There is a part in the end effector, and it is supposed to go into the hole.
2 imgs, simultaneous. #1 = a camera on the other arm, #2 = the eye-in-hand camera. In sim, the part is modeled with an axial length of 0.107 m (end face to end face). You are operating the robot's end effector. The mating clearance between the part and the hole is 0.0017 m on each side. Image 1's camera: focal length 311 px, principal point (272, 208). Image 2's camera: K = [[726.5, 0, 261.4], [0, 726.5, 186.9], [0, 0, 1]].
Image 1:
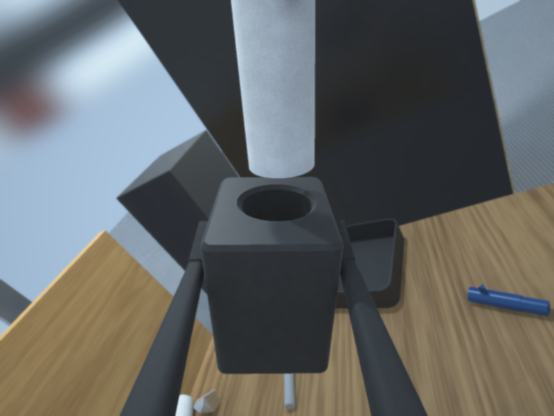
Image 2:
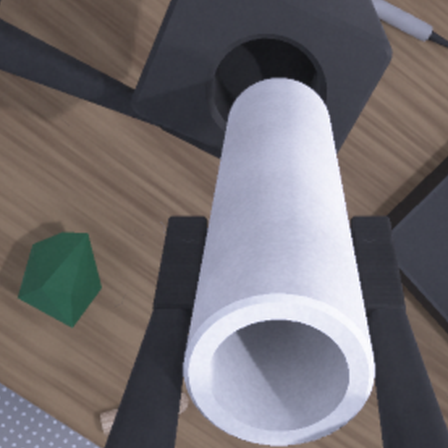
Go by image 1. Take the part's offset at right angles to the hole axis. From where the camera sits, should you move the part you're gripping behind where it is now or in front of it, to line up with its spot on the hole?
In front

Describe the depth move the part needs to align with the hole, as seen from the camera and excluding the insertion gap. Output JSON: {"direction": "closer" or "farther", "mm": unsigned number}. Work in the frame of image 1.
{"direction": "closer", "mm": 5.4}

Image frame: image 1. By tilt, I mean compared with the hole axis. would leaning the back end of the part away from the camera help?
yes

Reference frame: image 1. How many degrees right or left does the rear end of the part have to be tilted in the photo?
3° right.

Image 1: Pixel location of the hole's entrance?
(276, 200)

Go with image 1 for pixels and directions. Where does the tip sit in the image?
(281, 164)

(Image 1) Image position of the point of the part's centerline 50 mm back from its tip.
(275, 38)

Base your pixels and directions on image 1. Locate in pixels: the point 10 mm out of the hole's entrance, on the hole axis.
(276, 180)

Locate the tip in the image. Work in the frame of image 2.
(278, 127)

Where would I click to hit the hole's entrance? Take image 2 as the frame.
(266, 93)

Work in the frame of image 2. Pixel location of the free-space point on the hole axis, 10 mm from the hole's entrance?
(265, 105)

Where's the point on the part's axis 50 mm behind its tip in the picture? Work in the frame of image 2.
(278, 207)

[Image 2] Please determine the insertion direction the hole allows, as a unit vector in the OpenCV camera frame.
[0.02, -0.49, 0.87]

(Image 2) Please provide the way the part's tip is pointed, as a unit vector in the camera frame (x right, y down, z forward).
[0.02, -0.43, 0.90]

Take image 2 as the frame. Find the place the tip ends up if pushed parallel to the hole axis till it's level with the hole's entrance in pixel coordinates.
(278, 106)

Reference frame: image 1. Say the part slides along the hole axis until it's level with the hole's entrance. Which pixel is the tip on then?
(281, 195)

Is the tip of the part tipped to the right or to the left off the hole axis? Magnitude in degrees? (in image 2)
0 degrees
